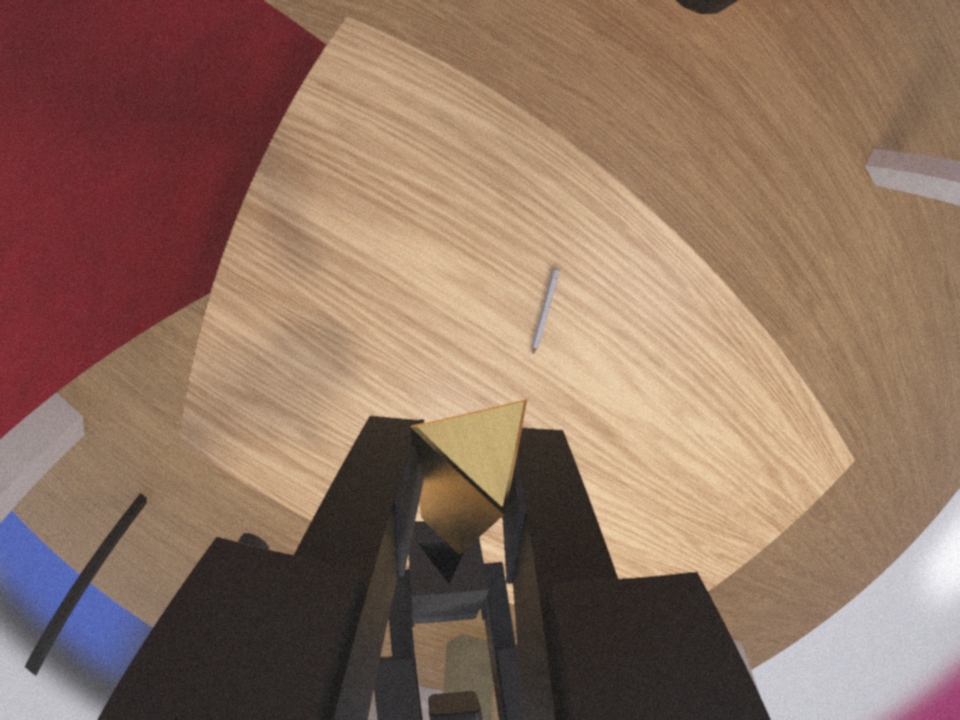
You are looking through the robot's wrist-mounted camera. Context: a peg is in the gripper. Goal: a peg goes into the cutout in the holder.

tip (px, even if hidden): (450, 526)
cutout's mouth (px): (445, 555)
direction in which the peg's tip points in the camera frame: [-0.11, 0.49, 0.86]
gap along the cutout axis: 39.8 mm
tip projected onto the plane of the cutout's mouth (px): (446, 559)
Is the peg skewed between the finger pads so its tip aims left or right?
left
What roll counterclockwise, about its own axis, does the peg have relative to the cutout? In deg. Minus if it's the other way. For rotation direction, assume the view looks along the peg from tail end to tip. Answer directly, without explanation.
10
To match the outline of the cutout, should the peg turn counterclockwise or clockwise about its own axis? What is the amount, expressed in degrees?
10° clockwise
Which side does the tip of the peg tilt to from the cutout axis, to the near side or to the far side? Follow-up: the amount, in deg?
20° to the far side
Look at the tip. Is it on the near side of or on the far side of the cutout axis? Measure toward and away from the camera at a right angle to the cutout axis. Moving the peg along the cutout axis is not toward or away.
near side
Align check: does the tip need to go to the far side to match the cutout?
yes
